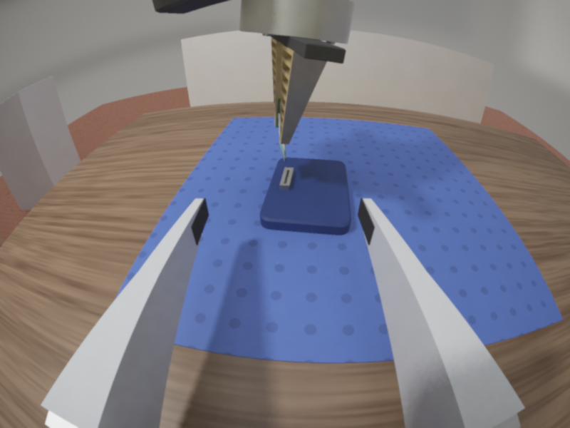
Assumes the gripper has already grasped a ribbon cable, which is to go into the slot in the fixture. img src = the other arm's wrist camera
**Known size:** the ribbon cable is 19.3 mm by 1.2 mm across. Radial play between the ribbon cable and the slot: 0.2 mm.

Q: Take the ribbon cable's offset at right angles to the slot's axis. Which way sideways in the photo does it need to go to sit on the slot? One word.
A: right
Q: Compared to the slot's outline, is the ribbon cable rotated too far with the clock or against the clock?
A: against
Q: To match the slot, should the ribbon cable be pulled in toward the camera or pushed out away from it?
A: Pulled in
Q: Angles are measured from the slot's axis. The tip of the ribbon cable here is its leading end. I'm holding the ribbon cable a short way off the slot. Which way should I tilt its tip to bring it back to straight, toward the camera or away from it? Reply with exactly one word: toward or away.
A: toward
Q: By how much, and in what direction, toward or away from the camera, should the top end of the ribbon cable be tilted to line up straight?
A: 7.9° away from the camera
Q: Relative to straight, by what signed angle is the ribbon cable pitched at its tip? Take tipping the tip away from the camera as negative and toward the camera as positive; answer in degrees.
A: -7.9°
